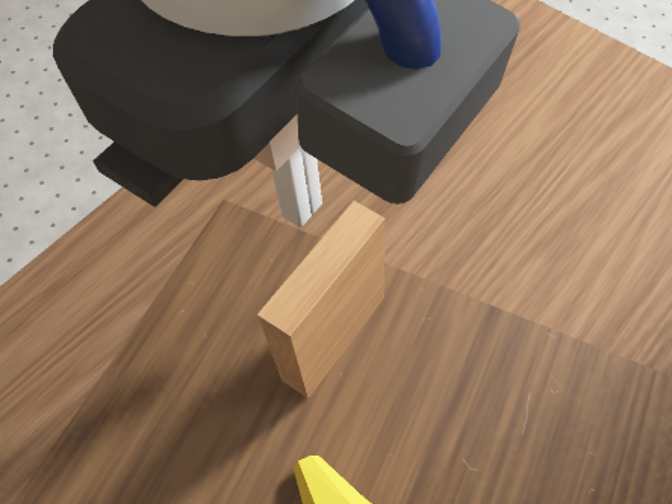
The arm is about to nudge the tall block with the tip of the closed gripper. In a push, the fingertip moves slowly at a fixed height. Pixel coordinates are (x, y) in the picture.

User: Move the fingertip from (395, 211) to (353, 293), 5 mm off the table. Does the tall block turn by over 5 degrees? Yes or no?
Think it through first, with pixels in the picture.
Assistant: In the picture, it goes mostly down.
The center of mass is at (329, 305). Projected to the push's height, it's at (334, 333).
The push's line passes through the center of mass.
Pushing down, through the center of mass, slides it with almost no turn.
Answer: No
